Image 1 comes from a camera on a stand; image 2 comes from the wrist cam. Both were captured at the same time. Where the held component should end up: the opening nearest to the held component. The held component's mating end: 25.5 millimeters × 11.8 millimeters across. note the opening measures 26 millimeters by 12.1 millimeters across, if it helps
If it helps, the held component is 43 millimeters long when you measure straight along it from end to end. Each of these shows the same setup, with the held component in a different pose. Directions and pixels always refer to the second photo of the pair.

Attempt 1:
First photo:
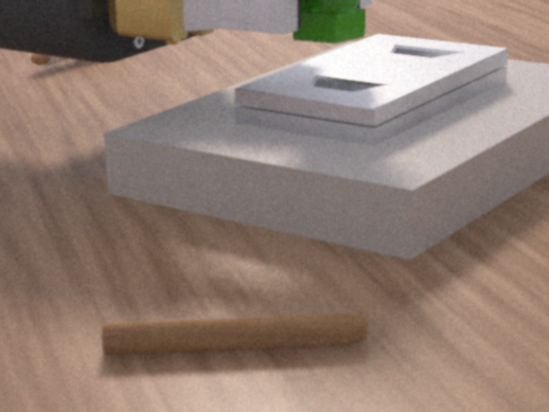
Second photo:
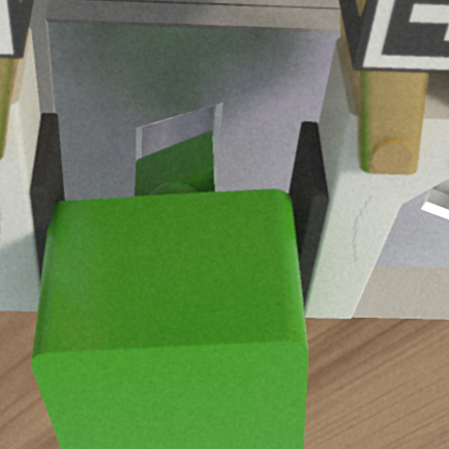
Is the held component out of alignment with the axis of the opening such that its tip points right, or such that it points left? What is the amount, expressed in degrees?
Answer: 0°
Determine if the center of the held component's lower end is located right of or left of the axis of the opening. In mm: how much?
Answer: 0.4 mm right
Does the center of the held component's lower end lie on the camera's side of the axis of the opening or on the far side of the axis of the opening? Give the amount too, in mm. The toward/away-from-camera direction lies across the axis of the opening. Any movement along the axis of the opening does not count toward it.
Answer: 7.7 mm to the camera's side
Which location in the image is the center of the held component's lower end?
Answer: [179, 191]
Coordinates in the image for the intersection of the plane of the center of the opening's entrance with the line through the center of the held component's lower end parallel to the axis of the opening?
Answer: [179, 132]
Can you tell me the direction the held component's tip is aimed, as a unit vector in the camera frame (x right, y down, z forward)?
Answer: [-0.01, -0.77, 0.64]

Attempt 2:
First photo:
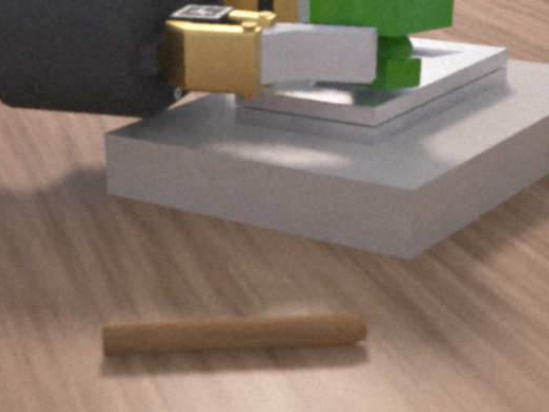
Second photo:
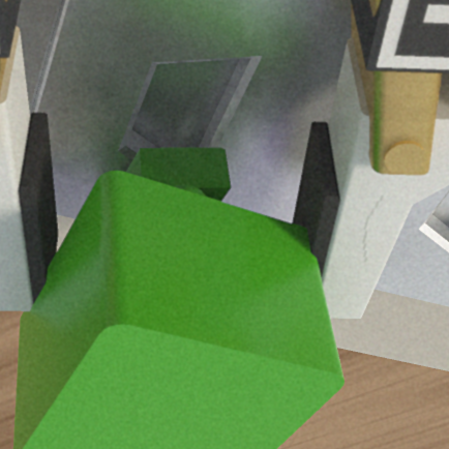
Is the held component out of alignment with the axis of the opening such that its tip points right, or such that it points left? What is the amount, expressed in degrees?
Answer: 4° left
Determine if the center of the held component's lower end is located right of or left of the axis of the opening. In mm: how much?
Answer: 4.0 mm left
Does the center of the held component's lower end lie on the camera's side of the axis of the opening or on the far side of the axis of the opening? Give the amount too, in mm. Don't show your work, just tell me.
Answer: 12.8 mm to the far side
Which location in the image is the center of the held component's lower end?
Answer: [153, 190]
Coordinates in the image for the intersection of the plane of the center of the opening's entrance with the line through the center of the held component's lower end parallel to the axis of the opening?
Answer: [153, 185]
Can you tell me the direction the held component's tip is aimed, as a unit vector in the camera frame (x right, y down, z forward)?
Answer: [-0.08, -0.77, 0.64]

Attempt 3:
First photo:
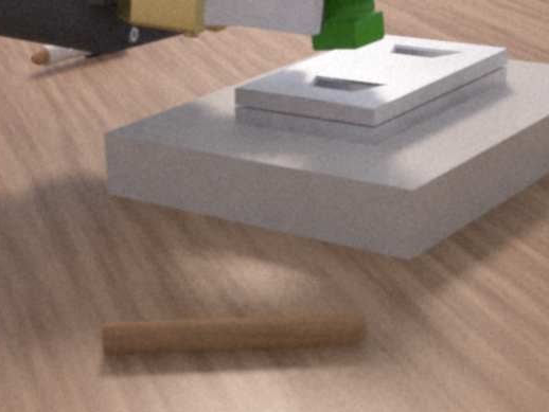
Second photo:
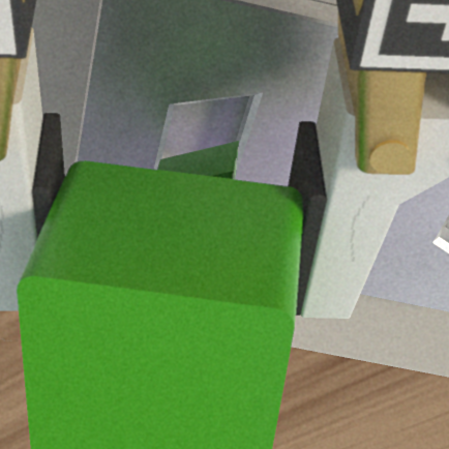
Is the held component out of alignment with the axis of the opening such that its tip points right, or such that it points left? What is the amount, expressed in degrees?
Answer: 5° right
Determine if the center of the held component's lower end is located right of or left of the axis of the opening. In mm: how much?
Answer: 0.0 mm
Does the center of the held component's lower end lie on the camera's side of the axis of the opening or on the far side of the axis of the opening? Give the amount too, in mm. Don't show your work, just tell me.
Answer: 0.0 mm
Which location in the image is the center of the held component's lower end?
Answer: [195, 201]
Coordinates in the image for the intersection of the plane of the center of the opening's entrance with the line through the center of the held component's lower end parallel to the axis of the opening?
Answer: [200, 154]
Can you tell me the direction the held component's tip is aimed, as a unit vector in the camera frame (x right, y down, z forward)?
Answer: [0.13, -0.64, 0.76]
